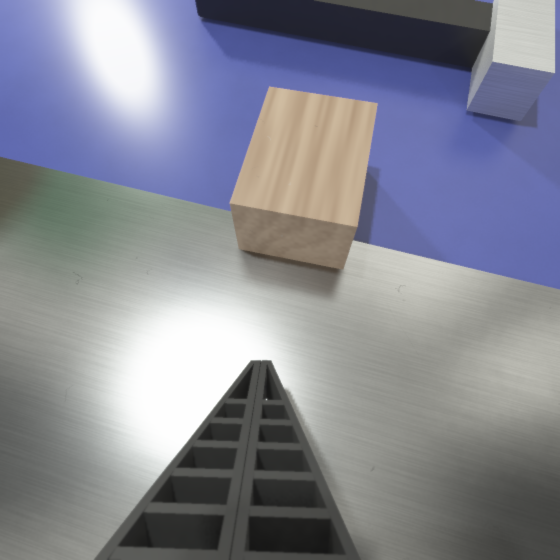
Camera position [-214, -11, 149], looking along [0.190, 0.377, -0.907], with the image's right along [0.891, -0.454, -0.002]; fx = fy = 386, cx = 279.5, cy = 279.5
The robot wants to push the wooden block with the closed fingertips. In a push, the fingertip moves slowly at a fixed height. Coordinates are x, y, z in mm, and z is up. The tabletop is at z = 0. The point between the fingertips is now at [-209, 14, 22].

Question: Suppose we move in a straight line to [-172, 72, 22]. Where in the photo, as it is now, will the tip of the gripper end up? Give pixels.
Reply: [280, 204]

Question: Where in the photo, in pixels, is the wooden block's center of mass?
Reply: [306, 178]

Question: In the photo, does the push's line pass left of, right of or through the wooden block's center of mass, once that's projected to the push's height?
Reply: Left of it

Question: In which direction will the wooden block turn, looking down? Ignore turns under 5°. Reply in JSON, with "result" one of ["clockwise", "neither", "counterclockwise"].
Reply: {"result": "clockwise"}

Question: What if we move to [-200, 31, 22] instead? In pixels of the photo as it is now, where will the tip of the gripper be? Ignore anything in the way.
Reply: [263, 322]

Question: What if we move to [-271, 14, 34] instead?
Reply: [48, 475]
